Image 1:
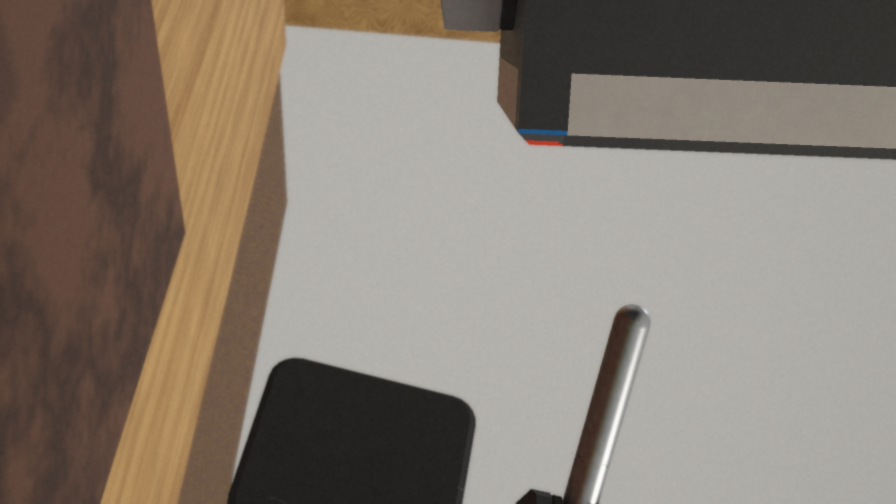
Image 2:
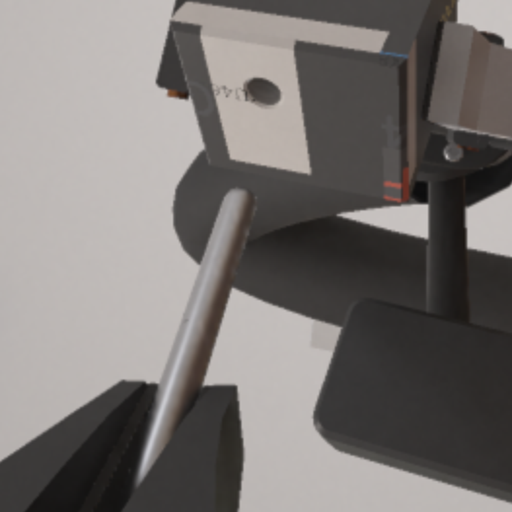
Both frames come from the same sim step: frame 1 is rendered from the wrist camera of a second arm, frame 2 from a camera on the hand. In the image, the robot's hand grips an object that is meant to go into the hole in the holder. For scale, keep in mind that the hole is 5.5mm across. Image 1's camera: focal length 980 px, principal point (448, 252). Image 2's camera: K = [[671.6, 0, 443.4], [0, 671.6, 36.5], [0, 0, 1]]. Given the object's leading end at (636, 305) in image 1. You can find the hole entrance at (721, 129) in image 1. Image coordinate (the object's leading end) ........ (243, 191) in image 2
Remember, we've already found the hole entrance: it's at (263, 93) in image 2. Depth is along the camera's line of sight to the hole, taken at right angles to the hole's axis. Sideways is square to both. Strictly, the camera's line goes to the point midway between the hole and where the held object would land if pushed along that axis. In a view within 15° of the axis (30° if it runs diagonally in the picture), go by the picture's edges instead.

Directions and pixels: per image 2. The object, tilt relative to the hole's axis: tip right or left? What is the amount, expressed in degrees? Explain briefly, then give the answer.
Tip at (243, 191)
20 mm back along its center line: (192, 348)
If it were straight, that would be at (157, 343)
The difference has a component of 33.1 px right
At about 9.95 px/mm, that's 33.1 / 9.95 = 3.3 mm
Its back end leans asin(3.3 / 20) = 9° that way, so its tip points left
Answer: left, 9°

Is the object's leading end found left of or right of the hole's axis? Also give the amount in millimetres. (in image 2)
right, 4.6 mm

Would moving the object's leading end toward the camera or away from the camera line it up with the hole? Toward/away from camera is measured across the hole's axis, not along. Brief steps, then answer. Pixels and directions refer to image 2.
Image 2: tip at (243, 191), hole at (263, 93)
Image 1: tip at (636, 305), hole at (721, 129)
Let g be the gap along the axis, d the offset away from image 2's camera, and s the offset to the right in image 2
s ≈ 4.6 mm
In image 2 it looks 11.5 mm out along the axis: 0.76 g + 0.65 d - 0.02 s = 11.5
In image 1 it looks 19.4 mm out along the axis: 1.0 g + 0.07 d + 0.07 s = 19.4
Solving: g = 19.4 mm, d = -4.9 mm
Answer: away
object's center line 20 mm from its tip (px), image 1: (589, 472)
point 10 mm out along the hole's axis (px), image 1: (710, 226)
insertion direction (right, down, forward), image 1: [0.04, -0.97, -0.23]
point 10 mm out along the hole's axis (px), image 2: (233, 140)
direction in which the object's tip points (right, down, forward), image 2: [0.02, -0.61, 0.79]
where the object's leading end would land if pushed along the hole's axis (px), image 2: (302, 89)
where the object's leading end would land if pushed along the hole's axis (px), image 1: (653, 124)

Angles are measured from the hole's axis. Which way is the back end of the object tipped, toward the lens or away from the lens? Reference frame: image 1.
Toward the lens

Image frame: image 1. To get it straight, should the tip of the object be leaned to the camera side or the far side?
Lean it 3° to the camera side.
